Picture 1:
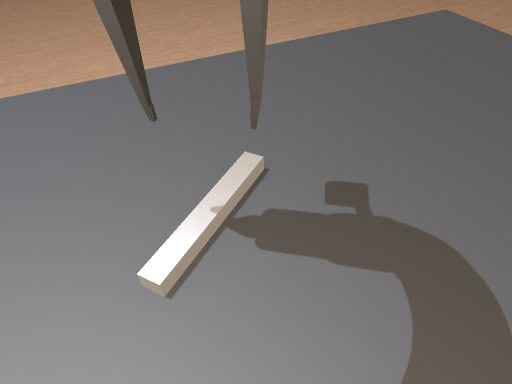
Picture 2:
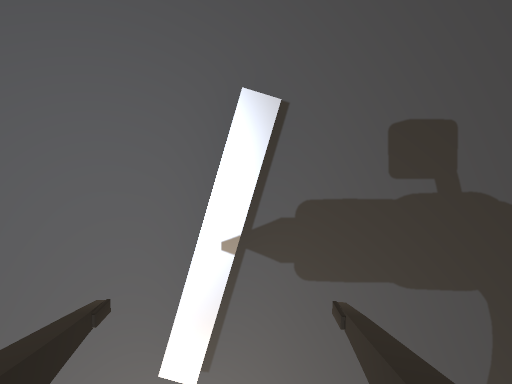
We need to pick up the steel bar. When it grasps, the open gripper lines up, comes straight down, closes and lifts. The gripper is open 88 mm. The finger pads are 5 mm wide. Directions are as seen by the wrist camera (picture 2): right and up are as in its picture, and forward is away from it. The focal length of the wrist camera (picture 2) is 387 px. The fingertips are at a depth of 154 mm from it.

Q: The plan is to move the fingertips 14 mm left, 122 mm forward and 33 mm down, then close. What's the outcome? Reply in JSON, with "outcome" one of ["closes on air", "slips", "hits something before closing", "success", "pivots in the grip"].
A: {"outcome": "pivots in the grip"}

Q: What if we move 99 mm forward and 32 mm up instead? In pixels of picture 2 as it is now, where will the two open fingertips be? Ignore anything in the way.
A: [167, 212] and [302, 213]

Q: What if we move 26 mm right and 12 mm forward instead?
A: [182, 297] and [387, 299]
